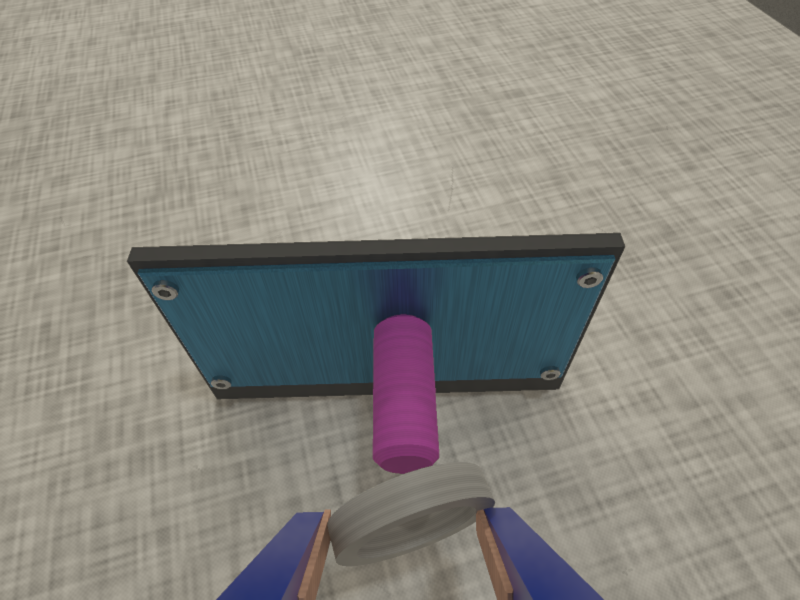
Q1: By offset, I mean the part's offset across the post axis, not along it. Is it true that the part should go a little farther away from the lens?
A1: Yes

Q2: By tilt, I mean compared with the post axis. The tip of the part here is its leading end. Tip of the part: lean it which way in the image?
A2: Right

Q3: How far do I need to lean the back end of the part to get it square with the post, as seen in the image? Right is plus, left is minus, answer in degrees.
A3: -17.4°

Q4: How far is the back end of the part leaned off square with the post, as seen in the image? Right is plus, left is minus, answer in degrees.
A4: 17.4°
